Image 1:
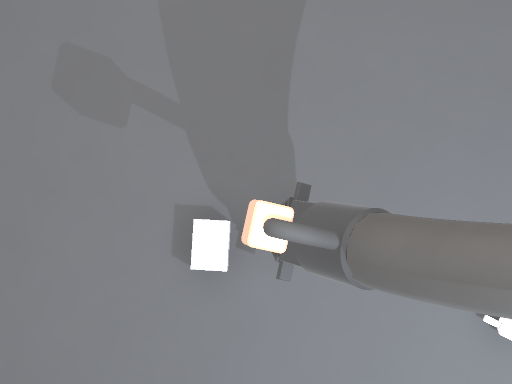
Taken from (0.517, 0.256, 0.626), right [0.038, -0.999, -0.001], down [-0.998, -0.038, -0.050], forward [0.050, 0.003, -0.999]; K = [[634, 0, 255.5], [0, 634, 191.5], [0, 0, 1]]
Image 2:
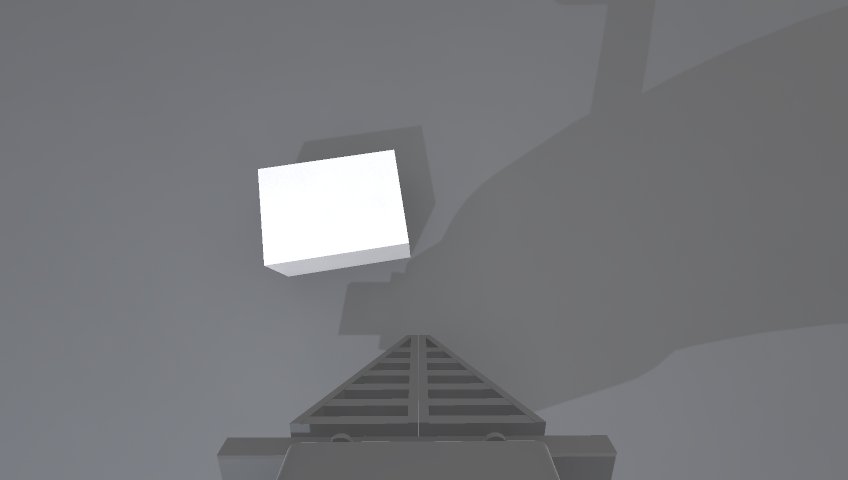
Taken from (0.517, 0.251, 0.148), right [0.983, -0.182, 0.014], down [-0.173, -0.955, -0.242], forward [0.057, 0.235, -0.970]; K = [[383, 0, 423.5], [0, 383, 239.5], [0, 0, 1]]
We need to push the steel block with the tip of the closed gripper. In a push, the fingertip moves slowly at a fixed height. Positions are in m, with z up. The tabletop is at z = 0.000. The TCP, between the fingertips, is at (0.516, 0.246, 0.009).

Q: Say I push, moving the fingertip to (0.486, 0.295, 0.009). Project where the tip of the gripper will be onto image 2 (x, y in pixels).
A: (316, 232)

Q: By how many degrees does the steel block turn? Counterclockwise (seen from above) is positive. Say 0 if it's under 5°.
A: -25
